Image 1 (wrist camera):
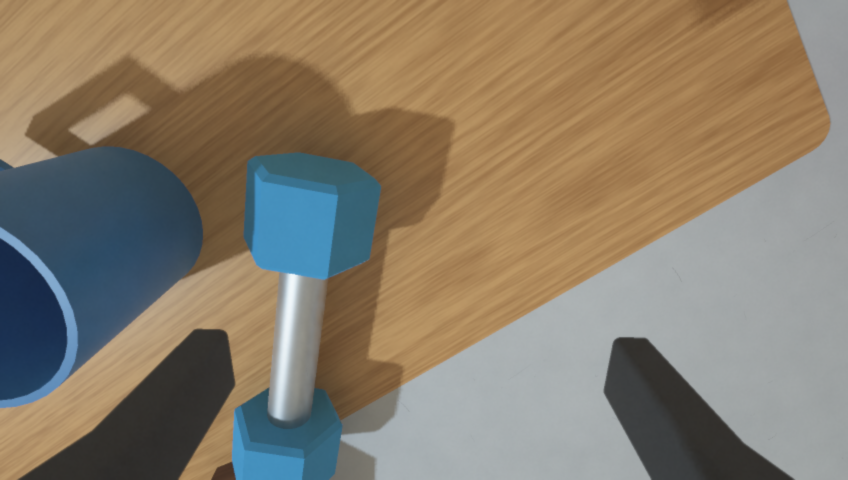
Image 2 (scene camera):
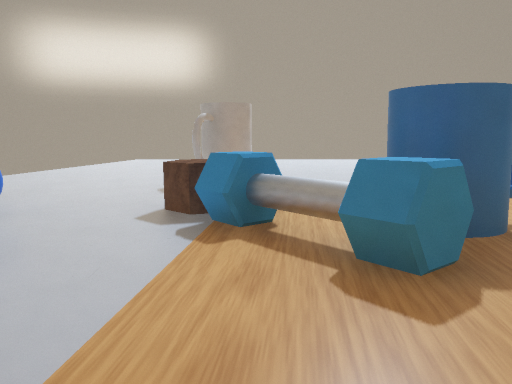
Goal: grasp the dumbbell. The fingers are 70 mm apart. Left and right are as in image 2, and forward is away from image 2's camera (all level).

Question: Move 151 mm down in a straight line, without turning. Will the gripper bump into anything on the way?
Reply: Yes.
